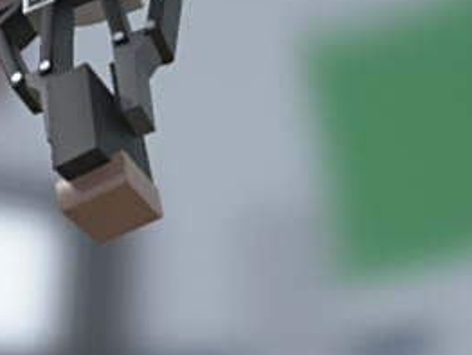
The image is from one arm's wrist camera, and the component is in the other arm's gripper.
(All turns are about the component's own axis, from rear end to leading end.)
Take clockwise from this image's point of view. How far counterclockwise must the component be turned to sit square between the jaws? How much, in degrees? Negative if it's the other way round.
-6.8
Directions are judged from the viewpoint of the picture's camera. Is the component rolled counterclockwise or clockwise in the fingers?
Counterclockwise
